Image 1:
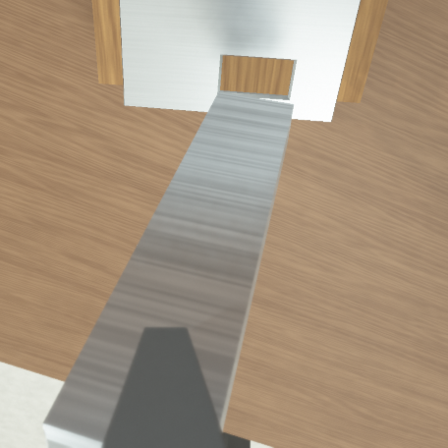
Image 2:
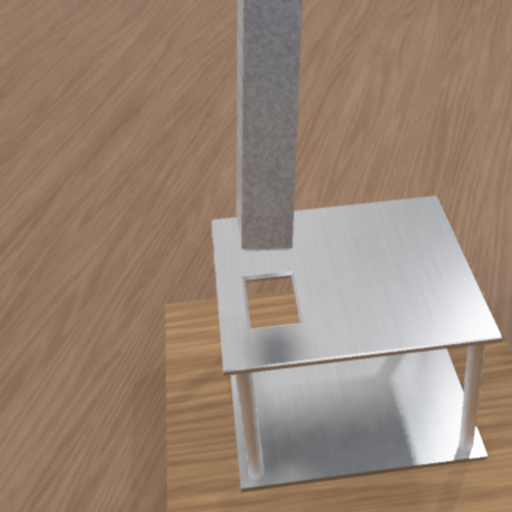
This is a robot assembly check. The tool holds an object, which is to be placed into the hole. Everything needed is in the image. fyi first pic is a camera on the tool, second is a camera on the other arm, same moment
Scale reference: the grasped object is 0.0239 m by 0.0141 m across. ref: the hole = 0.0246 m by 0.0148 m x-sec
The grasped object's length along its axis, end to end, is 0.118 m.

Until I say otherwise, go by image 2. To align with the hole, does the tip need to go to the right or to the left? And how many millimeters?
0.6 mm right
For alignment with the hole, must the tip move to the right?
yes
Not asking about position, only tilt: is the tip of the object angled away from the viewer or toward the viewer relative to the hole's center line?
toward
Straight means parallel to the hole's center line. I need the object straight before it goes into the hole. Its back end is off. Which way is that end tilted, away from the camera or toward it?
Away from the camera.
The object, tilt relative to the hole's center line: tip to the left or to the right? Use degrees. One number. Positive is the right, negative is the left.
-6
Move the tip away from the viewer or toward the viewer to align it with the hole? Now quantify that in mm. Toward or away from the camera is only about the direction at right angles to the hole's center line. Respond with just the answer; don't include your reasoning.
0.7 mm toward
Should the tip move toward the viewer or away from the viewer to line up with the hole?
toward
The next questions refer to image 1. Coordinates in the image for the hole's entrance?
[255, 77]
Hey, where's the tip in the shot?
[253, 116]
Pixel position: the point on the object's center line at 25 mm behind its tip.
[239, 155]
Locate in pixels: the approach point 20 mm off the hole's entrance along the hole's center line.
[256, 109]
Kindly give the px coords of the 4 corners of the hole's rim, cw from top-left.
[222, 56], [294, 61], [287, 98], [219, 93]
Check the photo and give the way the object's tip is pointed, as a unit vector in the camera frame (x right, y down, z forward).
[0.28, -0.50, 0.82]
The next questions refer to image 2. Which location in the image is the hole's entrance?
[271, 299]
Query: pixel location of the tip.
[263, 234]
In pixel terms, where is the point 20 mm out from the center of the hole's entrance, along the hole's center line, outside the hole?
[266, 245]
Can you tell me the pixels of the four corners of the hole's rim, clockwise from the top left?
[244, 278], [291, 272], [300, 321], [250, 327]
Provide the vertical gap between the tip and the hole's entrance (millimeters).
23.3
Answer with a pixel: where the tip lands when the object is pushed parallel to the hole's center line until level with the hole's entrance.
[269, 298]
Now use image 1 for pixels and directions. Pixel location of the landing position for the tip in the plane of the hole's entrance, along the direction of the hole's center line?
[253, 79]
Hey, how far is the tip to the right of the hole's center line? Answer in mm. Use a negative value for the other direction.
-0.8
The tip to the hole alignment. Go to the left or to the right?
right
